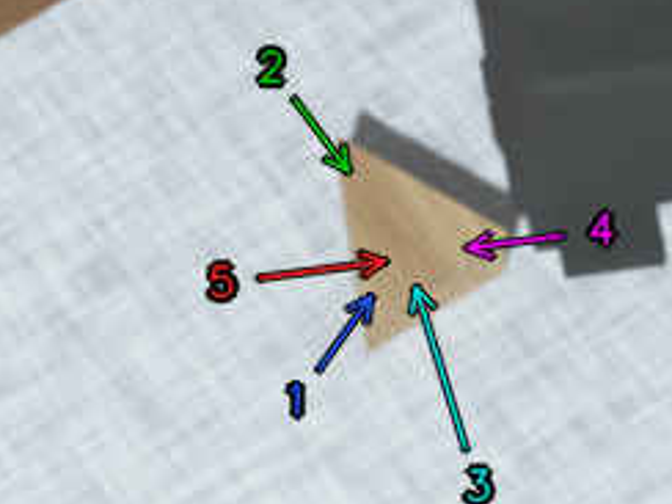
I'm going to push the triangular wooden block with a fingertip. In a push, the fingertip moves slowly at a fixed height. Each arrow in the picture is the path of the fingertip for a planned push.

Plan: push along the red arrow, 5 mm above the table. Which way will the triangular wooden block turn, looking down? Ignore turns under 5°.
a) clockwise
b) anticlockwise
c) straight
c
